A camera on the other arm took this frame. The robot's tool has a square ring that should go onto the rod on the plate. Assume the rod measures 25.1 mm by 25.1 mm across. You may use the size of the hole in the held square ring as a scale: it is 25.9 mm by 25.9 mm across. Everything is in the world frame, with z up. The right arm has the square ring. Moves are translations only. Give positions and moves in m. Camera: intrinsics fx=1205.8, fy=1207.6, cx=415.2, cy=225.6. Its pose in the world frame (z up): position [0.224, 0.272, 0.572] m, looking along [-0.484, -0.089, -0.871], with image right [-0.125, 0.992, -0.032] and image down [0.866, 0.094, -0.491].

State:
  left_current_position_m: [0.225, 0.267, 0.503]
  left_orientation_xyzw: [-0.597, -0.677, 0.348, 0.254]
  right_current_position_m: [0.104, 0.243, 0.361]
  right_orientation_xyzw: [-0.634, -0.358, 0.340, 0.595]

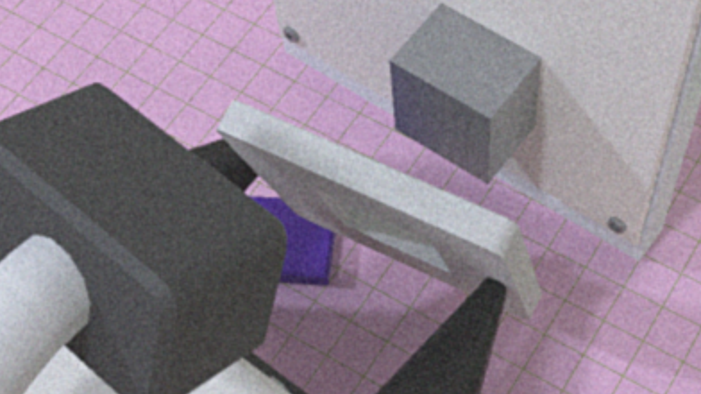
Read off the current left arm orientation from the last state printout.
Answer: [-0.597, -0.677, 0.348, 0.254]

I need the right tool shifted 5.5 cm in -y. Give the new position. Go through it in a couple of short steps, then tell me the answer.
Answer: Now at [0.104, 0.243, 0.361]
Move by [0.000, -0.055, 0.000]
x: 0.104 + 0.000 = 0.104
y: 0.243 - 0.055 = 0.188
z: 0.361 + 0.000 = 0.361
So: [0.104, 0.188, 0.361]

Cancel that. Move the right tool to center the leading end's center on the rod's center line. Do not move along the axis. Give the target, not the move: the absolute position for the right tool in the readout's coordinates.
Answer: [0.102, 0.239, 0.360]
